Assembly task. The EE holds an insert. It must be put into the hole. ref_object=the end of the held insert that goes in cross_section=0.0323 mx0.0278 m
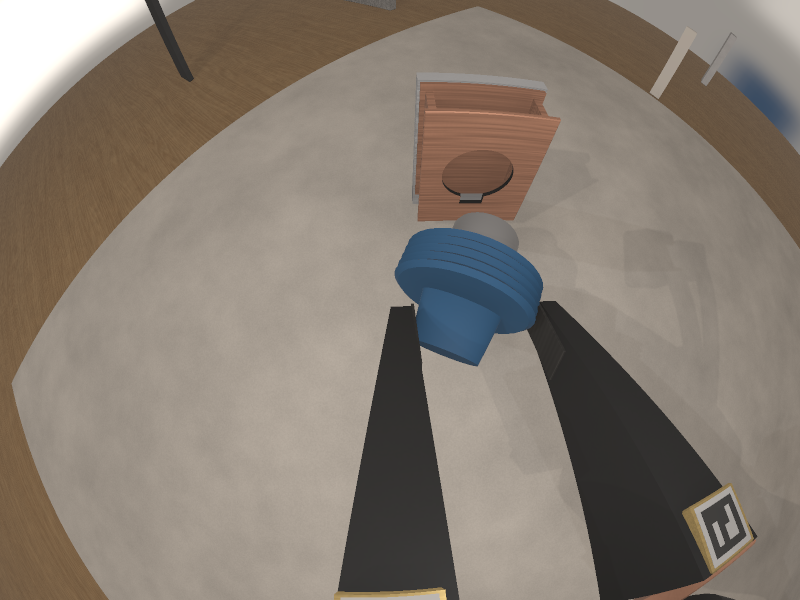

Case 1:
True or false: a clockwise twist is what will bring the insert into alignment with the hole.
False
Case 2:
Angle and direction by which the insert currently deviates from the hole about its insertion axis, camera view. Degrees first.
2.5° clockwise
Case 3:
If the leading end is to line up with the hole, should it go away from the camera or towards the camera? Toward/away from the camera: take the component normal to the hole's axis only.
towards
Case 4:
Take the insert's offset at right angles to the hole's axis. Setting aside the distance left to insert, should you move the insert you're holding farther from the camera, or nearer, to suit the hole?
Nearer
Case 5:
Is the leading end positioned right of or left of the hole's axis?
left
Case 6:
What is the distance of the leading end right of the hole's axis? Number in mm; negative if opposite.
-1.6
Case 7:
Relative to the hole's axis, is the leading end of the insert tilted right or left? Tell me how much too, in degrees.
right, 23.3 degrees
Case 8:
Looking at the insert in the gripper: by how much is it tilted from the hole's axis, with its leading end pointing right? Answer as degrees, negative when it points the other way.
+23.3
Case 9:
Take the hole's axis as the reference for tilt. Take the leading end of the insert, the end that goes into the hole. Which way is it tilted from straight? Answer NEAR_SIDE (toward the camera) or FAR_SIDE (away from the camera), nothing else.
FAR_SIDE
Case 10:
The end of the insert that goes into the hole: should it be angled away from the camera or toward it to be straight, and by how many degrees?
Toward the camera, 9.9°
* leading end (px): (486, 234)
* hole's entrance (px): (478, 175)
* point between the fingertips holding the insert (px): (474, 316)
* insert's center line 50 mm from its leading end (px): (446, 346)
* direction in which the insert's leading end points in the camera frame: [0.37, -0.86, 0.34]
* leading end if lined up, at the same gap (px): (489, 226)
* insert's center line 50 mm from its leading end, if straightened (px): (506, 356)
